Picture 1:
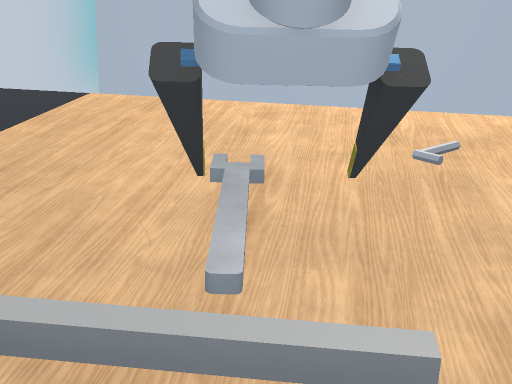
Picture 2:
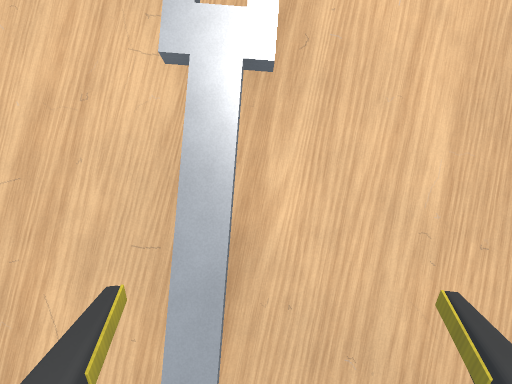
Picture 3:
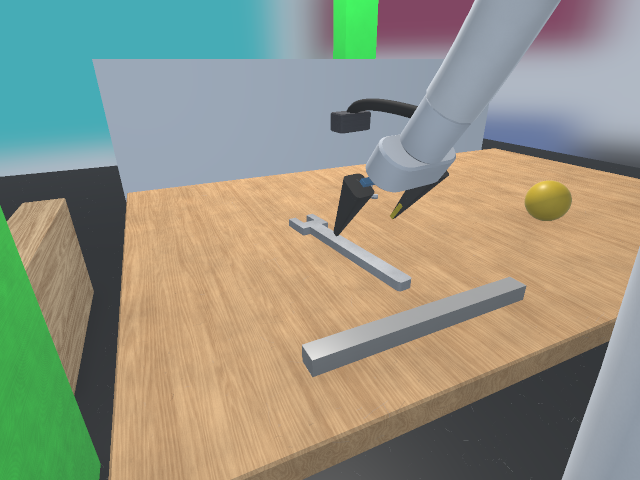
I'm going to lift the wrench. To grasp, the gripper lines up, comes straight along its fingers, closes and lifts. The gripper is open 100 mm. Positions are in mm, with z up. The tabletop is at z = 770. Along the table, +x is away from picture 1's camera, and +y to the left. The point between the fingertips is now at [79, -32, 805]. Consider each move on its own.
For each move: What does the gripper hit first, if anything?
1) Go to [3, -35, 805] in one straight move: Nothing
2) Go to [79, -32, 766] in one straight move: The table
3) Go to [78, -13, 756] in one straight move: The table
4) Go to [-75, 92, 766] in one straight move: The wrench
